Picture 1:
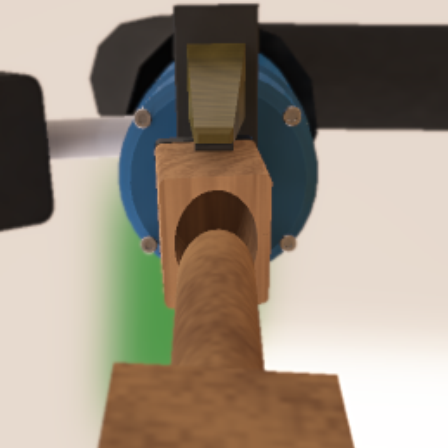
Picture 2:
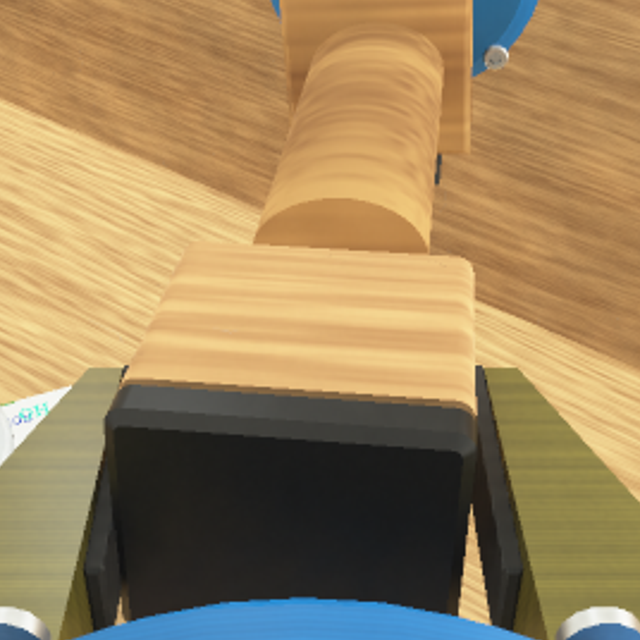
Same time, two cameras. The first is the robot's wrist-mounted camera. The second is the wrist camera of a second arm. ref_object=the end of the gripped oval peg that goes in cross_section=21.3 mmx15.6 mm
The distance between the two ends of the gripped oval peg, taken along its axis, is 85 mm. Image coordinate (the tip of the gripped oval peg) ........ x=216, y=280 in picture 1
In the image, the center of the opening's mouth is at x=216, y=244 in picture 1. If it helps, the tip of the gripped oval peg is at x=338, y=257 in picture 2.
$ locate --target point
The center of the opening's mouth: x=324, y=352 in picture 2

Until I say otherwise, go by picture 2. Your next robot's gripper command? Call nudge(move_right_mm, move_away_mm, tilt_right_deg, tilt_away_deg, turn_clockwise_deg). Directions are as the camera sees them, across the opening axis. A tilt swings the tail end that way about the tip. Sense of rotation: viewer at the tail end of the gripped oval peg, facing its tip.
nudge(0.5, 1.7, 0, 5, -4)
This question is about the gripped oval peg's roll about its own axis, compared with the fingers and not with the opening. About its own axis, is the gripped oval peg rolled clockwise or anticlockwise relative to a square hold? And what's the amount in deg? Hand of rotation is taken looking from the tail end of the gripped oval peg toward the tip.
Clockwise, 4°
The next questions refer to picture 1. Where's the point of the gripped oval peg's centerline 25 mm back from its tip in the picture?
x=216, y=340
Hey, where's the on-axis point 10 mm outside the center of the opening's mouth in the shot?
x=220, y=262
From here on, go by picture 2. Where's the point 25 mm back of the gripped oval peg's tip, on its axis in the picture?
x=357, y=164
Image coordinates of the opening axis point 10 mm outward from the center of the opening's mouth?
x=332, y=308
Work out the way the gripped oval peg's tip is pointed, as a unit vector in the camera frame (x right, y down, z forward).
[-0.13, 0.61, -0.78]
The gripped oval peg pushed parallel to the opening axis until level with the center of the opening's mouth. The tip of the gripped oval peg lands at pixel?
x=322, y=337
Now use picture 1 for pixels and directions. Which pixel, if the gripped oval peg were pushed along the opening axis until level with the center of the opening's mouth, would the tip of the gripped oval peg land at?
x=208, y=243
